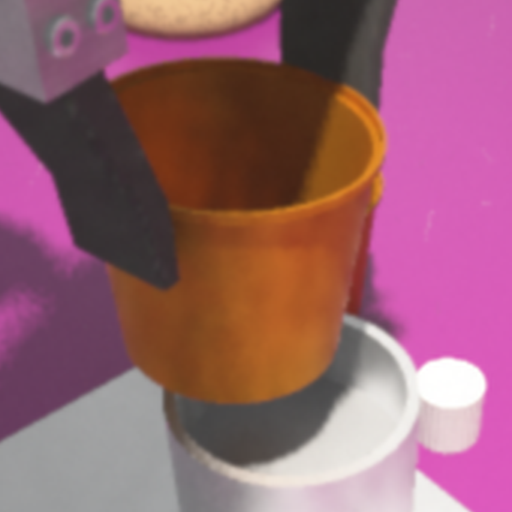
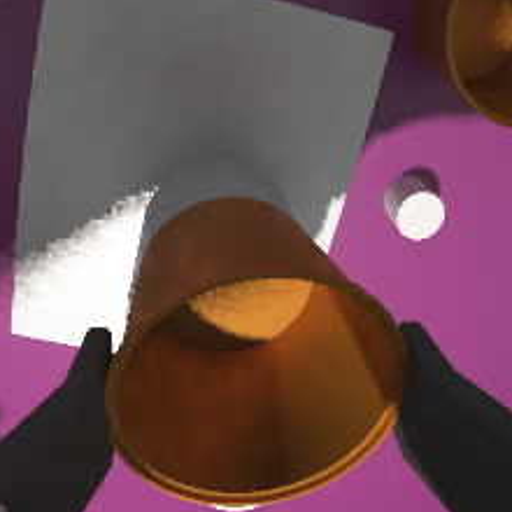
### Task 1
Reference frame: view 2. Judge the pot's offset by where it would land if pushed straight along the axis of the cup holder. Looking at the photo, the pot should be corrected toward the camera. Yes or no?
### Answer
No
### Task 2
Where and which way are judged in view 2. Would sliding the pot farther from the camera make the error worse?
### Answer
No
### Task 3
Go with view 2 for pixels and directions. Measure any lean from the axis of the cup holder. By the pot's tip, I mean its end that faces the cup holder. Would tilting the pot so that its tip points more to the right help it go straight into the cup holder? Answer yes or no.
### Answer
yes
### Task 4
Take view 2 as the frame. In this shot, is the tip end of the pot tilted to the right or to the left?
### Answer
It's tilted to the left.
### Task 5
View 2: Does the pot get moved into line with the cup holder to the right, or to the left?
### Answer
left
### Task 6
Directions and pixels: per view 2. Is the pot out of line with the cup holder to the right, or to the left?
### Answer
right
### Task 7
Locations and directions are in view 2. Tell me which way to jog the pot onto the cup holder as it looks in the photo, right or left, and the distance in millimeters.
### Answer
Left, 2 millimeters
